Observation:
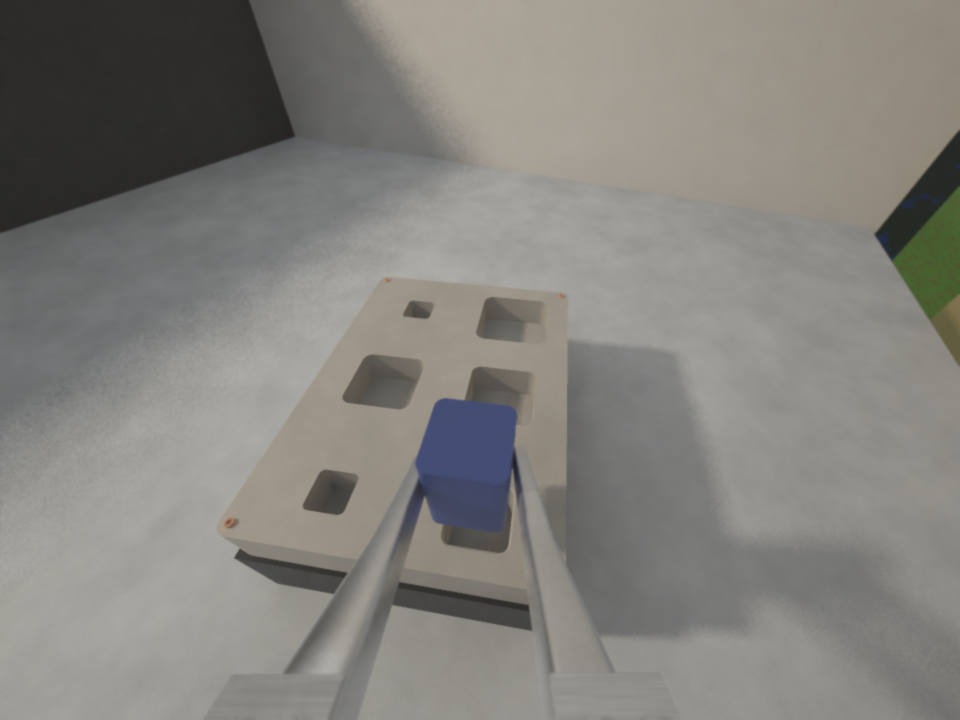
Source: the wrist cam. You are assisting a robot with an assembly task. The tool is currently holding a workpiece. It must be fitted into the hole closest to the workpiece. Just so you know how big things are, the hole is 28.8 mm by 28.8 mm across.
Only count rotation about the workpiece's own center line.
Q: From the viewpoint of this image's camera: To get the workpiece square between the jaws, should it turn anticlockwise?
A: yes
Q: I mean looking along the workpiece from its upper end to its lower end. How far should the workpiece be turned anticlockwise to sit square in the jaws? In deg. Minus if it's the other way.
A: 9
